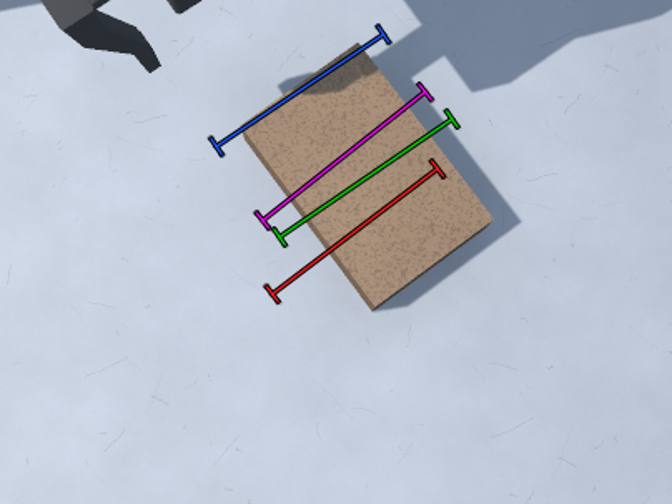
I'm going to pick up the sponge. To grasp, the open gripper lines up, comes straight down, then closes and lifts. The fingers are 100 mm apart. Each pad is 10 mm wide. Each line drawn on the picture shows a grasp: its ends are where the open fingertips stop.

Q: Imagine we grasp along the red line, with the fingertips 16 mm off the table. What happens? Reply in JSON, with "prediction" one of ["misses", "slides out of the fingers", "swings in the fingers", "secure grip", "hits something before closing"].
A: {"prediction": "hits something before closing"}
